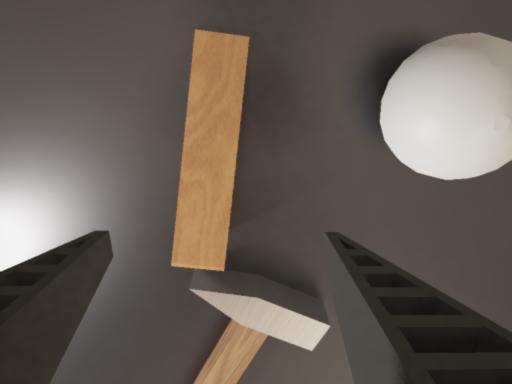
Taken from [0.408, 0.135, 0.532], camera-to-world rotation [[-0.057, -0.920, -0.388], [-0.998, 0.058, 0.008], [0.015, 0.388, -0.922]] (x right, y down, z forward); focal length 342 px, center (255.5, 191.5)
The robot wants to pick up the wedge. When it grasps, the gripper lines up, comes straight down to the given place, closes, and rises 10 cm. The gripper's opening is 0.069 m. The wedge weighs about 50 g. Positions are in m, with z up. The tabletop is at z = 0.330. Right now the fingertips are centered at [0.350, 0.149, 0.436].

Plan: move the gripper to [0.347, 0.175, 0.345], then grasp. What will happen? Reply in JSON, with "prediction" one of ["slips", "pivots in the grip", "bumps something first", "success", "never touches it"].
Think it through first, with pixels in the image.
Open fingertips: [125, 168] and [246, 169]
Their height above the table: 0.015 m
Way in: clear.
The fingers overlap it by 0.016 m from their tips.
Width at the pads: 0.028 m
Once gripped, the pads press on it head-on.
Weight: about 50 g
Center of mass: [209, 177], 0.005 m horizontally from the middle of where it's gripped
The pads can hold that.
Answer: {"prediction": "success"}
